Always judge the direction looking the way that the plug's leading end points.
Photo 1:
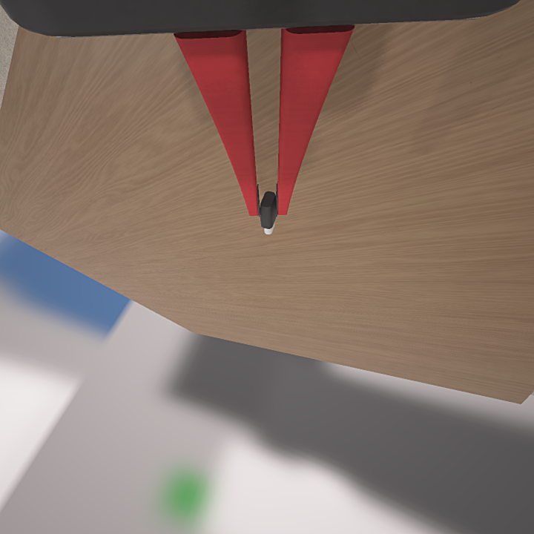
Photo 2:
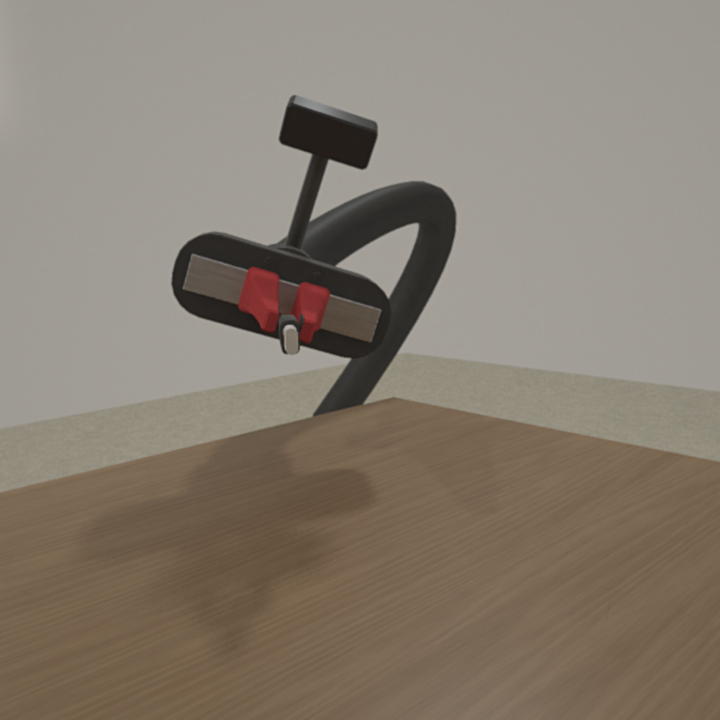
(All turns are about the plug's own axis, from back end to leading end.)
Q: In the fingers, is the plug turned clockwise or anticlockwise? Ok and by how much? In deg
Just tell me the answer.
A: Clockwise, 19°
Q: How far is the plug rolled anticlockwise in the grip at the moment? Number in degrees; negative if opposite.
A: -19
